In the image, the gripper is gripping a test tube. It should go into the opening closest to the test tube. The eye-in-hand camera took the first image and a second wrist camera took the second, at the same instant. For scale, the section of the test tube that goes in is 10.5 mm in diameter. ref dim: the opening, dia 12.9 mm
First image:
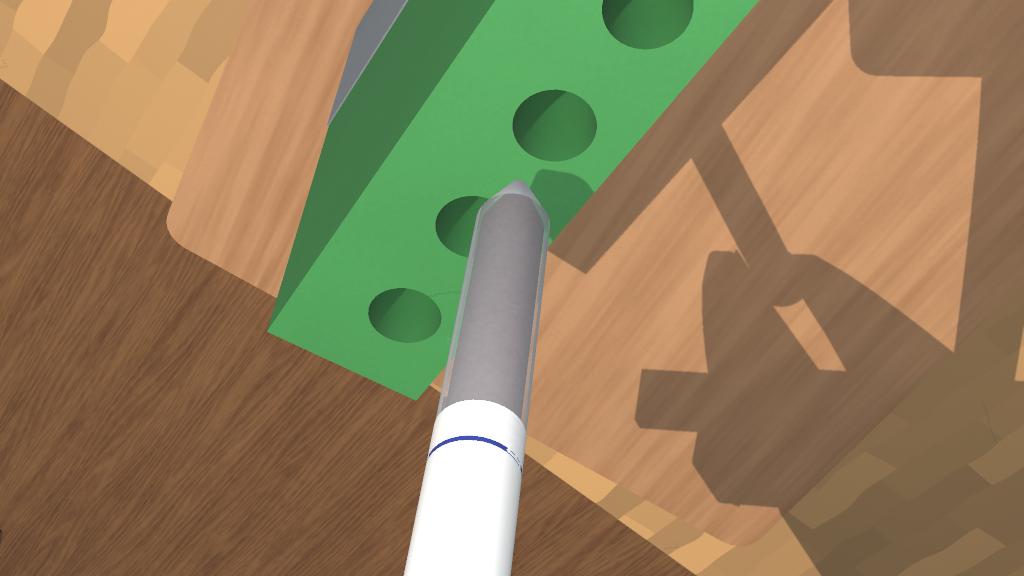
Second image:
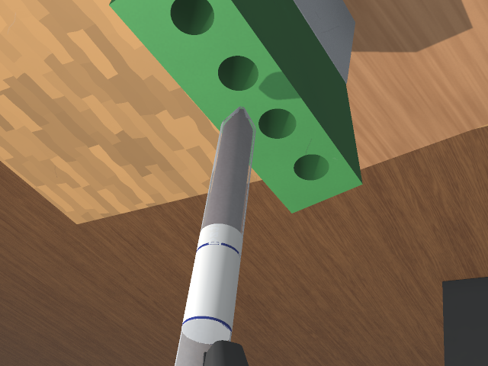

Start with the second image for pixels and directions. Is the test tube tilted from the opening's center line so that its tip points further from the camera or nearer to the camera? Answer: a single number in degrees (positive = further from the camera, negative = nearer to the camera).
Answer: -2
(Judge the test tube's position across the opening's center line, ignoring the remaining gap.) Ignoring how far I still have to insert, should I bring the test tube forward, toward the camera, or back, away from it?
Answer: I should bring it forward.
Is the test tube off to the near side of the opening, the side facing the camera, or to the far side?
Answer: far
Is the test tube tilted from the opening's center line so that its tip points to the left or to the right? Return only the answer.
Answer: Right
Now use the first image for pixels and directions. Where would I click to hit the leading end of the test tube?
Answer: (518, 187)
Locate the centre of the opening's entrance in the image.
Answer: (554, 126)
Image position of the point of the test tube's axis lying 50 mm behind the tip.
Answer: (480, 429)
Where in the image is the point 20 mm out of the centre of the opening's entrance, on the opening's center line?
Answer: (552, 204)
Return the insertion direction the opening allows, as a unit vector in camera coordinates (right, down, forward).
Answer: [0.04, -0.65, 0.76]
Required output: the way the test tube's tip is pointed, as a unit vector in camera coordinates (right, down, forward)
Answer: [0.09, -0.62, 0.78]
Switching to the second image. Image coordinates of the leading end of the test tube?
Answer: (241, 109)
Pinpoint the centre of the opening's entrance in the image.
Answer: (238, 73)
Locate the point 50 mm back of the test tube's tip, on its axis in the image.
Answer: (221, 235)
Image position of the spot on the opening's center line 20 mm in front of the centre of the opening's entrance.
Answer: (234, 111)
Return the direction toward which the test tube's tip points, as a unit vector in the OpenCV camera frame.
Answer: [0.09, -0.71, 0.70]
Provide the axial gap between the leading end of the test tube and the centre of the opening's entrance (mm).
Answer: 11 mm
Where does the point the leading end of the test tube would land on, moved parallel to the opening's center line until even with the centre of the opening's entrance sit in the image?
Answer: (242, 90)
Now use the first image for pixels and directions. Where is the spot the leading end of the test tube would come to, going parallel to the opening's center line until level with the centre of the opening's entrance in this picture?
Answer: (521, 146)
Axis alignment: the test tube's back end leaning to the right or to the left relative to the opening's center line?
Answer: Left
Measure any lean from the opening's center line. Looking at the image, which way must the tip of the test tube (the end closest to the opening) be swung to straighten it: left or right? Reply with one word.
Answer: left
